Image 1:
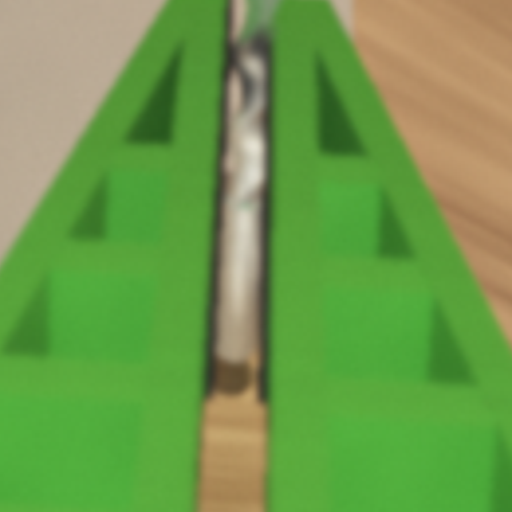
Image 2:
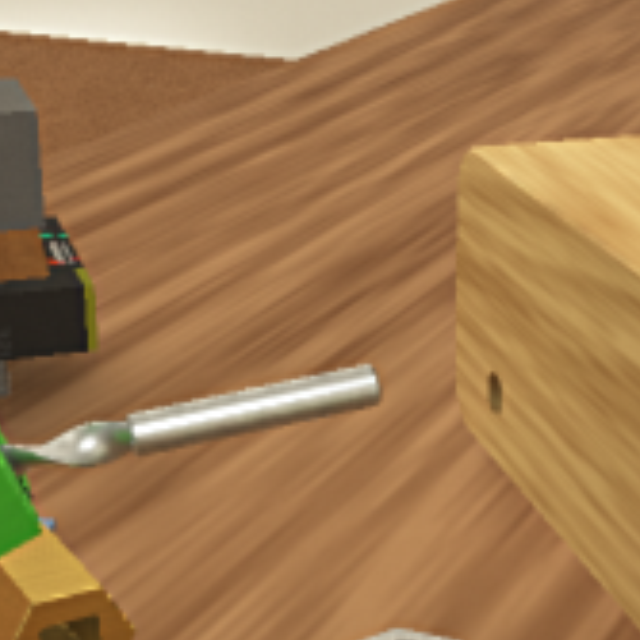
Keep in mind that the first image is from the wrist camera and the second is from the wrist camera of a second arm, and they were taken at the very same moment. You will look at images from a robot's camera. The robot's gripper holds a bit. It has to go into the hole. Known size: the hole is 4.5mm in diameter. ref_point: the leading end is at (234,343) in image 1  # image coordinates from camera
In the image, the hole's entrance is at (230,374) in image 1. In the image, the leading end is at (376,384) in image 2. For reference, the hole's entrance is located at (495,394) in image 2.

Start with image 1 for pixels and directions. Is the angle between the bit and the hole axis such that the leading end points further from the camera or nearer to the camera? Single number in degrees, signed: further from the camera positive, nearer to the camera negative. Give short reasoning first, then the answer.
If it were straight, the bit would be seen about 24° from end-on
It's seen about 31° from end-on
Its tail end leans 31 - 24 = 7° further from the camera, so its leading end points nearer to the camera
=> -7

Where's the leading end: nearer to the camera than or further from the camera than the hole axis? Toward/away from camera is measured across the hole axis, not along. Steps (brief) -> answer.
Image 1: leading end at (234,343), hole at (230,374)
Image 2: leading end at (376,384), hole at (495,394)
Let g be the gap along the axis, d the offset away from image 1's camera, and s the offset to the right in image 1
s ≈ 0.2 mm
In image 1 it looks 2.6 mm out along the axis: 0.4 g + 0.92 d = 2.6
In image 2 it looks 11.2 mm out along the axis: 0.95 g + 0.13 d + 0.29 s = 11.2
Solving: g = 12.1 mm, d = -2.4 mm
=> Nearer

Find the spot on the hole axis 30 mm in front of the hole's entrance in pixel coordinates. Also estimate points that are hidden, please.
(240,223)

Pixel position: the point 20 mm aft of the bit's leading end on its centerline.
(243,214)

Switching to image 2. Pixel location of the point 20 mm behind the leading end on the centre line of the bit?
(171,428)

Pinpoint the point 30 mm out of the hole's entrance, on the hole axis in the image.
(192,428)

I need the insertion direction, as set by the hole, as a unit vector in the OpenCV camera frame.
[0.95, -0.10, 0.29]

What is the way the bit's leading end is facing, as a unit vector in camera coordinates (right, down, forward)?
[0.95, -0.20, 0.25]

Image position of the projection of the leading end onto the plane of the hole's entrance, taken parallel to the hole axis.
(495,371)

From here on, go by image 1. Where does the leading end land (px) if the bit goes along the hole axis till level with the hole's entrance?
(231,398)
